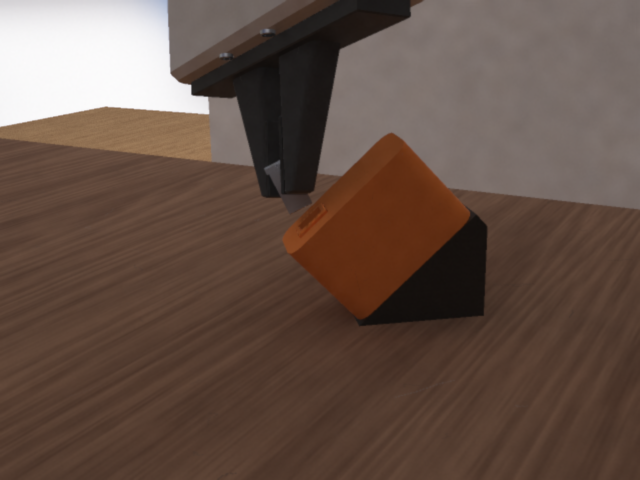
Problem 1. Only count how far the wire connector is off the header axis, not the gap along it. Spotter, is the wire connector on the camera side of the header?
No
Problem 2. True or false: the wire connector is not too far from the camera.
False
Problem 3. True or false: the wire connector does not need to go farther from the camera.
True
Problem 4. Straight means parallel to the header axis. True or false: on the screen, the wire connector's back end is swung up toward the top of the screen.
True
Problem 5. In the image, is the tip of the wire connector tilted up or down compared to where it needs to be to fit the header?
down
